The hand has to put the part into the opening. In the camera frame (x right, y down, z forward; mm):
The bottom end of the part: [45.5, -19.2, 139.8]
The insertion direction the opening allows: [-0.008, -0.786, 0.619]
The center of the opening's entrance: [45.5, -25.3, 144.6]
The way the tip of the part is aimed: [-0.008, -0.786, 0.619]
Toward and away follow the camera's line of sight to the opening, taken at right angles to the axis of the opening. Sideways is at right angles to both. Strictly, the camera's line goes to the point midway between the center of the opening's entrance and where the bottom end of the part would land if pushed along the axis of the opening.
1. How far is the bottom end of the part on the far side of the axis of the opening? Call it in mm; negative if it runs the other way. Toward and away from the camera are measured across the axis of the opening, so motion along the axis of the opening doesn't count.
0
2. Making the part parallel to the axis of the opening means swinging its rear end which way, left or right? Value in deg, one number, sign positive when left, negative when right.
0.0
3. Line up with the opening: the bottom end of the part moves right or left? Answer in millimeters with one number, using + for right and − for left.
0
